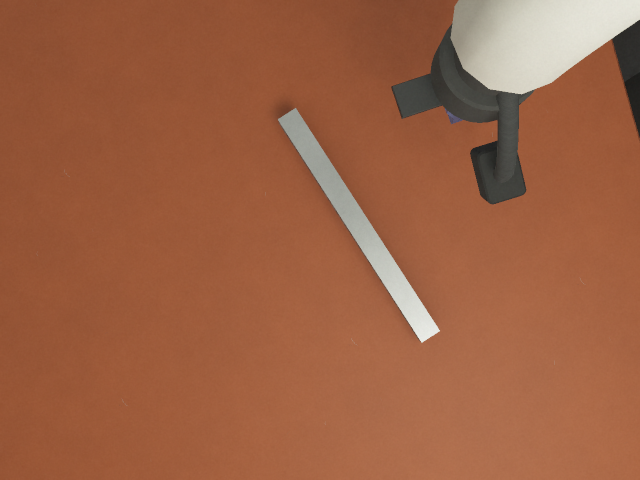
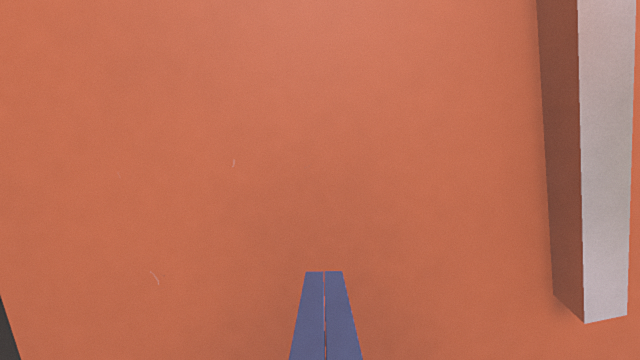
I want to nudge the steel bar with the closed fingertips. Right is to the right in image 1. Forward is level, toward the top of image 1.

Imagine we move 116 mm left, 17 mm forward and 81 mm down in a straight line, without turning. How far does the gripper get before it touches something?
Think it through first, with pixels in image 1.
Path of the gripper's tip: [452, 109] to [315, 107]
Height above the table: 68 mm to -14 mm
After 120 mm, a finger hits the table at [330, 95].
Answer: About 120 mm
